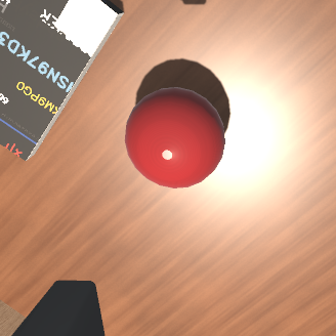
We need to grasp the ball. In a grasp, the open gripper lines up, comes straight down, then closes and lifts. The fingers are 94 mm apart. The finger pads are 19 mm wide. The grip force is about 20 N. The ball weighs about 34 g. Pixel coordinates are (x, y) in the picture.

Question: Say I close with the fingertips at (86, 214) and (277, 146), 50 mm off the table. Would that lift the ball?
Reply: No
